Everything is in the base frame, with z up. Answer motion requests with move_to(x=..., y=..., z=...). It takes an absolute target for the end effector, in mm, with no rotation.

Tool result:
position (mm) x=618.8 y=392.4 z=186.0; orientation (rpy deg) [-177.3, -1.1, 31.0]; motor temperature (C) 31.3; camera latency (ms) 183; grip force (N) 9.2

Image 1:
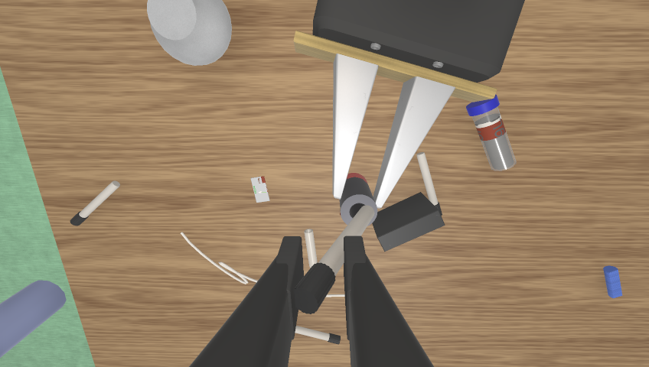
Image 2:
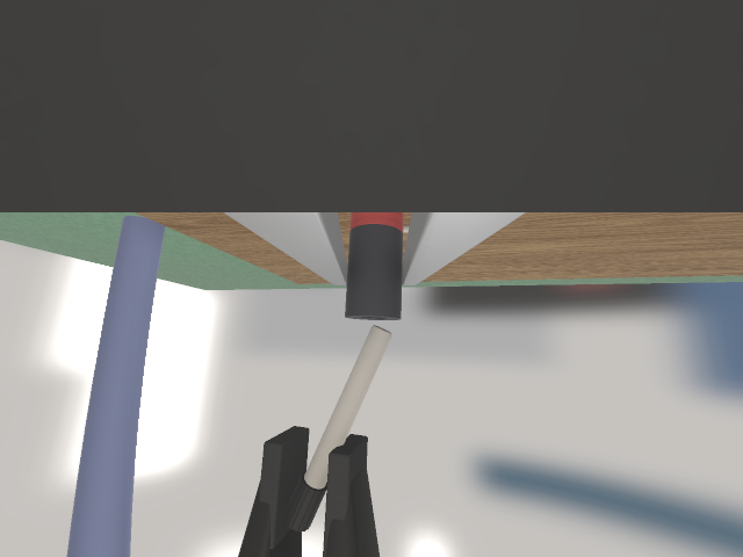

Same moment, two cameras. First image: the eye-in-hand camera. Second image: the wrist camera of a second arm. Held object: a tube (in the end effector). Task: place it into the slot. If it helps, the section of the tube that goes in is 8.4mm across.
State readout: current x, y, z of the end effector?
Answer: x=618.8 y=392.4 z=186.0
